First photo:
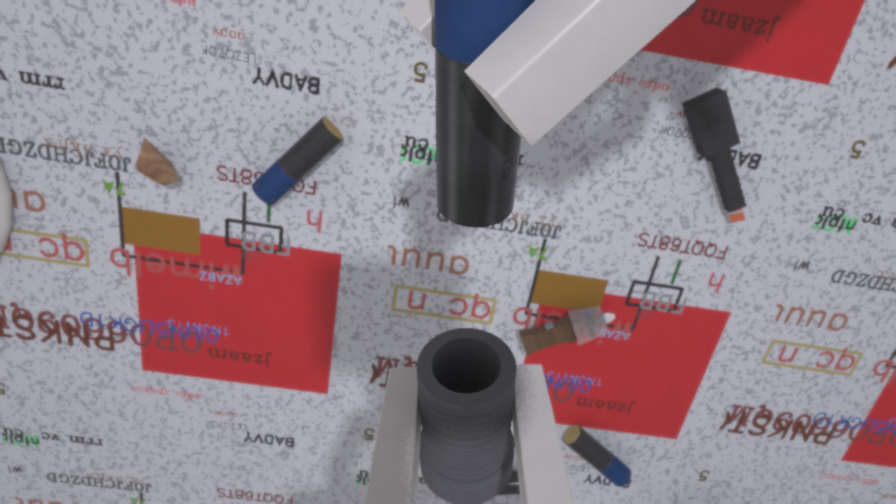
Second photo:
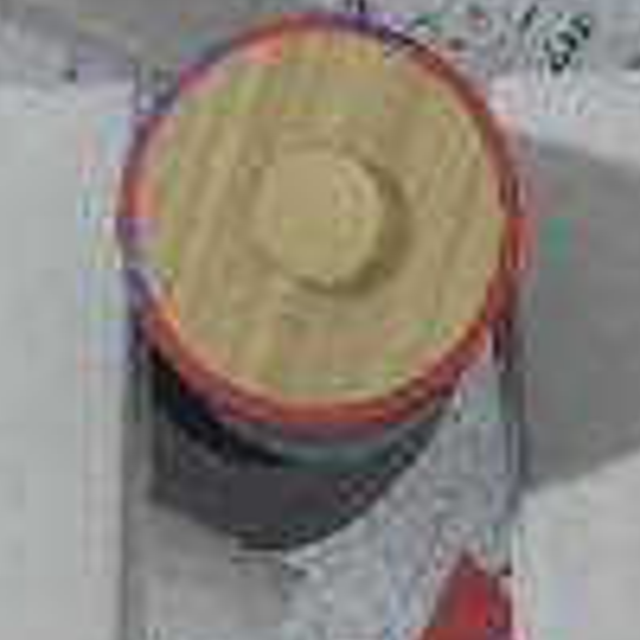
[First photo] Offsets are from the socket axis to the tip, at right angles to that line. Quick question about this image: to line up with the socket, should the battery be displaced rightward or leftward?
It should be displaced leftward.

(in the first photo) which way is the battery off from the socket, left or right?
right

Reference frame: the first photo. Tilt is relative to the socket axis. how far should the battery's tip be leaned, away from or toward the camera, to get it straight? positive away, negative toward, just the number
-3°

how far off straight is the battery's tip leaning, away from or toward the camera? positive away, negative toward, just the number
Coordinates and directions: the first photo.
+3°

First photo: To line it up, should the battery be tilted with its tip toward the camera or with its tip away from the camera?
Tilt it 3° with its tip toward the camera.

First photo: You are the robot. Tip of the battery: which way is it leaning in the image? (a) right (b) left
b

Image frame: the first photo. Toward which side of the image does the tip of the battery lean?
Left

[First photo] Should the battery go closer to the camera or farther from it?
Closer

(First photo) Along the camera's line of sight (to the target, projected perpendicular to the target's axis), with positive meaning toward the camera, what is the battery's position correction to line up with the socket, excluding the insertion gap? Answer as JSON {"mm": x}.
{"mm": 1}

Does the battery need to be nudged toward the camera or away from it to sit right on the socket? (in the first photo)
Toward it
